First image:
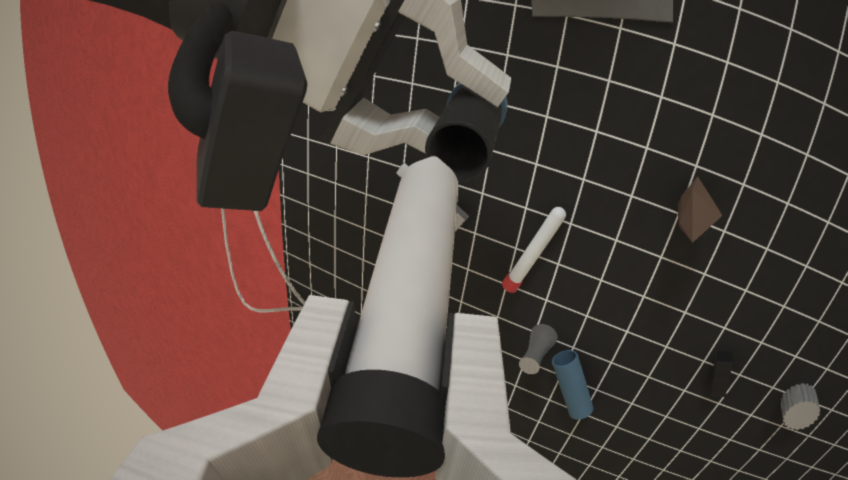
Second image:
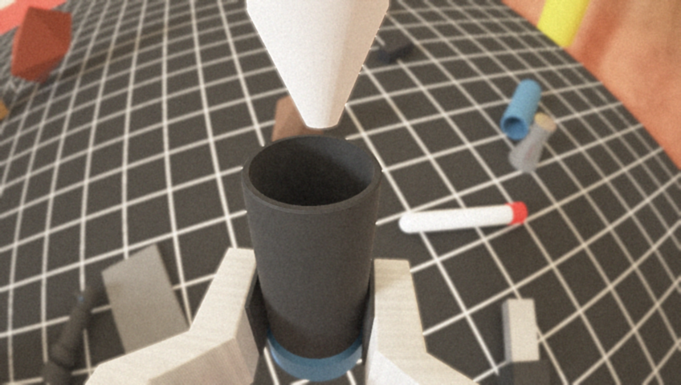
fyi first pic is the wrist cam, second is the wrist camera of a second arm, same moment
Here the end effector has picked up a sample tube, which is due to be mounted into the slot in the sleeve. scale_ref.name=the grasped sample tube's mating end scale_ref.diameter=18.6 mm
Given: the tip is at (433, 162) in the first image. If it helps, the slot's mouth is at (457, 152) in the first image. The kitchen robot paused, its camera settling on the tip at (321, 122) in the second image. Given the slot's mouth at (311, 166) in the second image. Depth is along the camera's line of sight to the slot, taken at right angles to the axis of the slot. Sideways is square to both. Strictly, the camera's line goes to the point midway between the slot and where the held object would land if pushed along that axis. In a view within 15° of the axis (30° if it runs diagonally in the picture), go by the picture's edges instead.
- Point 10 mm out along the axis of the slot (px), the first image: (452, 164)
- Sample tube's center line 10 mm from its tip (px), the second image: (319, 54)
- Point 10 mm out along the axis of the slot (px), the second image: (310, 114)
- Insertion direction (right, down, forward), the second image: [-0.04, 0.79, 0.61]
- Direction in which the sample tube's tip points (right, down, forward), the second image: [0.01, 0.86, 0.51]
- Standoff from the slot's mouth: 11.6 mm
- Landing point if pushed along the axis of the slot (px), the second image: (321, 187)
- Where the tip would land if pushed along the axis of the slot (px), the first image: (440, 148)
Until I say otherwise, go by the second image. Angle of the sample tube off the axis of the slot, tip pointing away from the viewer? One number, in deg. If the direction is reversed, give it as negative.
-7
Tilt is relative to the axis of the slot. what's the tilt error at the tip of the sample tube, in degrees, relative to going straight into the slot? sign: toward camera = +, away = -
+7°
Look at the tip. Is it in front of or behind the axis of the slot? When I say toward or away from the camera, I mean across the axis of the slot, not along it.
In front
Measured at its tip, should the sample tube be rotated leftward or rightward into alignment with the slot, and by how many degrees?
Leftward, 2°
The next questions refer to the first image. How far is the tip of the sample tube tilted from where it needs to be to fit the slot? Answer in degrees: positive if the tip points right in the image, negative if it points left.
-7°
